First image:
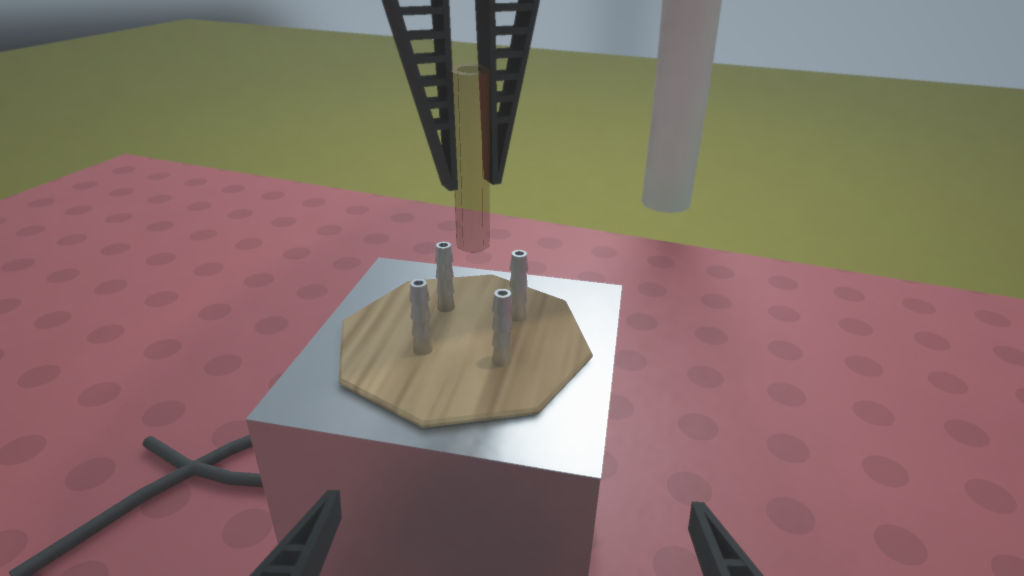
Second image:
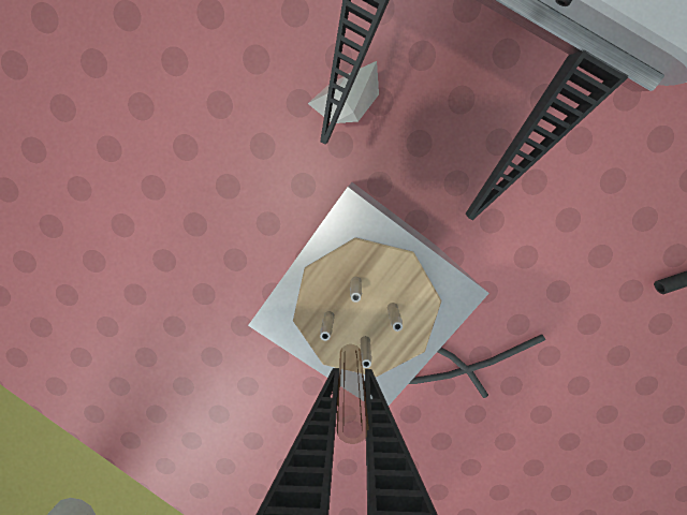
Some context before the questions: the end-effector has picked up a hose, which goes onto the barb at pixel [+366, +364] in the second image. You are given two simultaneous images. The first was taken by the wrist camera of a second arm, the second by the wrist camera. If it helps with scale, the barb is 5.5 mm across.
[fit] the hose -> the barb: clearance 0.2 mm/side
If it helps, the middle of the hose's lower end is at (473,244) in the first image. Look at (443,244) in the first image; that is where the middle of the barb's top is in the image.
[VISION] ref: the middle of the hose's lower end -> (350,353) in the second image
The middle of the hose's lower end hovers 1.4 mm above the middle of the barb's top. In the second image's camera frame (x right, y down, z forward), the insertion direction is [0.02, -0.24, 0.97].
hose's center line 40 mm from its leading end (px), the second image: (352,409)
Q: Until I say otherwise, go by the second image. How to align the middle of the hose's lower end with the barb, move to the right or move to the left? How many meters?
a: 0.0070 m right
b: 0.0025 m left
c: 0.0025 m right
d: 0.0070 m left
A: a
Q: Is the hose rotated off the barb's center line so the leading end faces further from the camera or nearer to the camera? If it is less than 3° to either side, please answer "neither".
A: further
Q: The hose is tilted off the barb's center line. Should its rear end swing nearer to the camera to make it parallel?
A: no
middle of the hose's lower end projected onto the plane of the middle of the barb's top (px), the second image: (350,352)
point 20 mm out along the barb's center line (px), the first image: (440,180)
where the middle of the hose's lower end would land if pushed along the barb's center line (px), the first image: (473,248)
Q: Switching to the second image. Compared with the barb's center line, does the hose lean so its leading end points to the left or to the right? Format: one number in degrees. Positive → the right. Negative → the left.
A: -2.0
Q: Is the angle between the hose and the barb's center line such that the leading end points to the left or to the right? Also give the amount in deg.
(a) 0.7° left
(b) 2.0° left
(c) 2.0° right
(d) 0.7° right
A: b
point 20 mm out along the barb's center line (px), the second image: (367,391)
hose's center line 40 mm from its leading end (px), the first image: (470,108)
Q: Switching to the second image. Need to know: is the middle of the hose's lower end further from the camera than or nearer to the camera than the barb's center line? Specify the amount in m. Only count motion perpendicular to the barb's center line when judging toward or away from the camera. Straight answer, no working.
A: nearer, 0.0058 m
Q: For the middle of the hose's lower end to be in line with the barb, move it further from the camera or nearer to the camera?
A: further
